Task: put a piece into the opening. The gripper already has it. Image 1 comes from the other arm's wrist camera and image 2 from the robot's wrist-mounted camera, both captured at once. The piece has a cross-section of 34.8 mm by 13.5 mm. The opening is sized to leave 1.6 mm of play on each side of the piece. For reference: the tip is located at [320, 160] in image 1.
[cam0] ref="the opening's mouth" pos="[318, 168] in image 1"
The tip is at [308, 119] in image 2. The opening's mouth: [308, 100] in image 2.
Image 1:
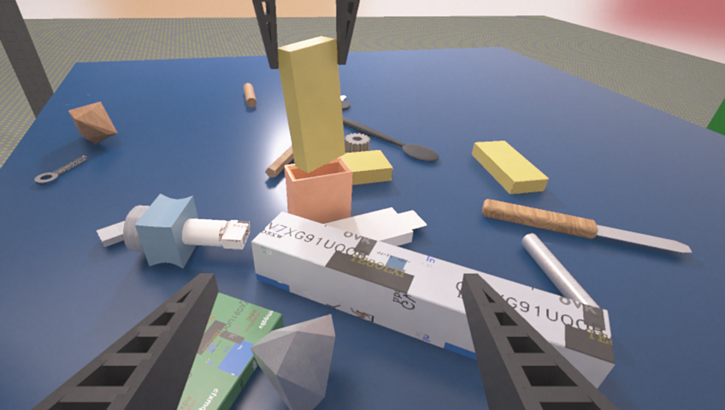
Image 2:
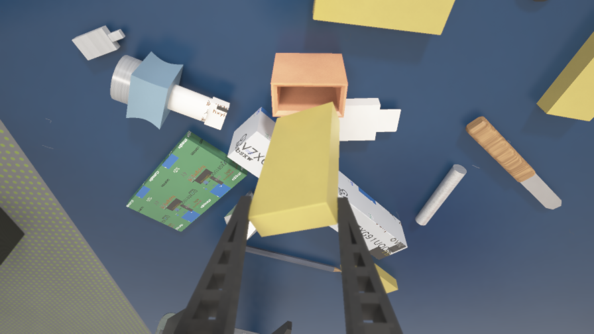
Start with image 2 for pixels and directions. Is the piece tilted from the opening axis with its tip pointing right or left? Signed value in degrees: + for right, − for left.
5
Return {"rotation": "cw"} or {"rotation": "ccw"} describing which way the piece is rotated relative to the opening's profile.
{"rotation": "ccw"}
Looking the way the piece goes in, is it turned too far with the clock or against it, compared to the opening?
Against it
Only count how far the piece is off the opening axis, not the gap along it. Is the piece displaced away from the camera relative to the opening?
Yes
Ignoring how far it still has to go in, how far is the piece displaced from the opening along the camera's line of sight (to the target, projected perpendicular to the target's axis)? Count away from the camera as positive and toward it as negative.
+7 mm
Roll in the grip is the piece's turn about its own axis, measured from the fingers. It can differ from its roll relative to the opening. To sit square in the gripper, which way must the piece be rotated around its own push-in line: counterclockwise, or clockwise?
It must be rotated clockwise, by 23 degrees.
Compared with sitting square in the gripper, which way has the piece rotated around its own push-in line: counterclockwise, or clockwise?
It has rotated counterclockwise, by 23 degrees.
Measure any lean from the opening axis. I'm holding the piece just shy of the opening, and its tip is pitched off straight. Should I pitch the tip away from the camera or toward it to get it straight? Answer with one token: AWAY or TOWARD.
TOWARD
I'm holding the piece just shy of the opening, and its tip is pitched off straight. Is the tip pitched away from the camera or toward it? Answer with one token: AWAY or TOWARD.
AWAY
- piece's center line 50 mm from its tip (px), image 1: [312, 90]
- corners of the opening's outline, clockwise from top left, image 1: [289, 167], [338, 159], [346, 170], [296, 178]
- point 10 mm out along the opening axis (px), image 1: [318, 156]
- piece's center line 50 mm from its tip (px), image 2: [298, 175]
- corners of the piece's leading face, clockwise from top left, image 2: [278, 118], [332, 102], [338, 120], [286, 134]
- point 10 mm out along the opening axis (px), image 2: [308, 109]
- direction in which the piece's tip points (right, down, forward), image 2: [0.12, -0.65, 0.75]
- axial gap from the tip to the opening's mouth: 10 mm
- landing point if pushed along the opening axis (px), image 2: [308, 110]
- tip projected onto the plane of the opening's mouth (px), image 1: [321, 172]
